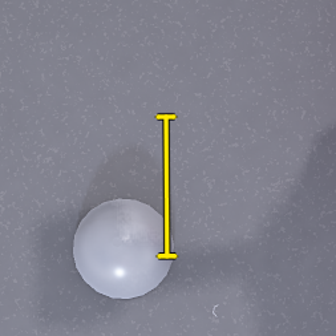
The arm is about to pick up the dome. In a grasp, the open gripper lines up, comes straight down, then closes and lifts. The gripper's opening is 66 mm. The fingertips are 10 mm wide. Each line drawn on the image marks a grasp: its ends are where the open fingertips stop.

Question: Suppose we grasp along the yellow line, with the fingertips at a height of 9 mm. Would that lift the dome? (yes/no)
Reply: no
